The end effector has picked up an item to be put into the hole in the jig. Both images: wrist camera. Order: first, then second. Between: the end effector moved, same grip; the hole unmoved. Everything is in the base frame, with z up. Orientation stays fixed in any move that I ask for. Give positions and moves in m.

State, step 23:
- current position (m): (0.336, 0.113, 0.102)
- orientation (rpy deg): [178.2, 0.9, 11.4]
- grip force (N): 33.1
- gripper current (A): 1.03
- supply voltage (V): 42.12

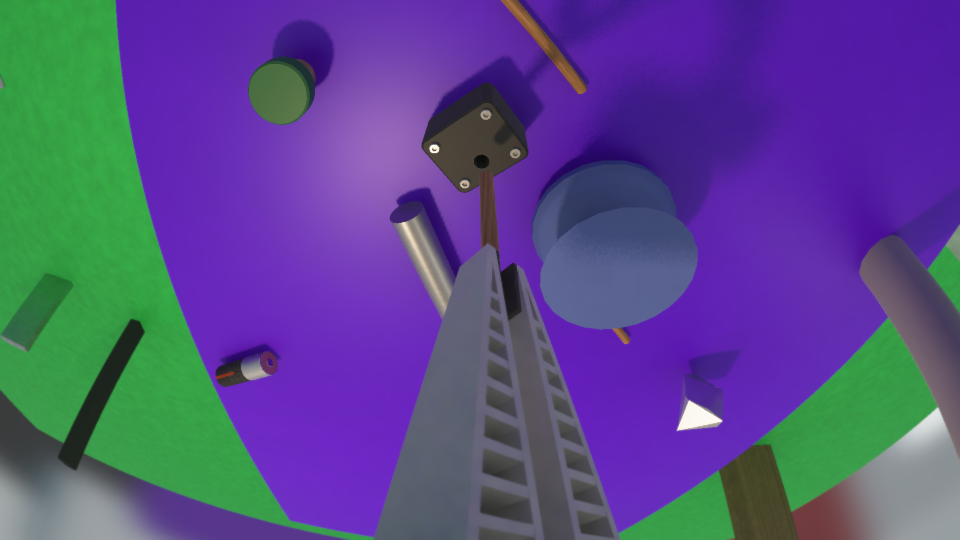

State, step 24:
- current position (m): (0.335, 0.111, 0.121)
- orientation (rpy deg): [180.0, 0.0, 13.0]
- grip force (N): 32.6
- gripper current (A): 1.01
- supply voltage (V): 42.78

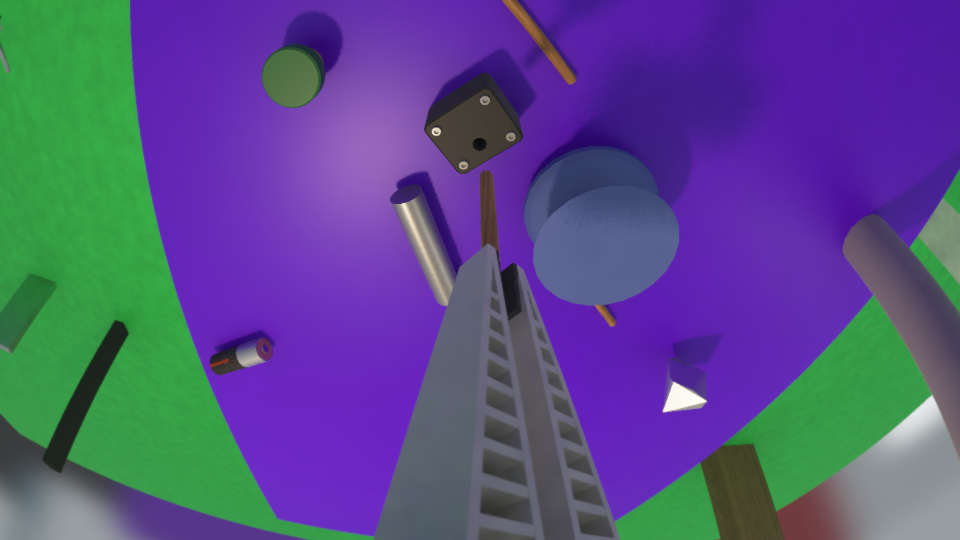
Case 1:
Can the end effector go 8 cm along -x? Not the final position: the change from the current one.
(-0.080, 0.000, 0.000)

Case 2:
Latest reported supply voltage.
42.78 V
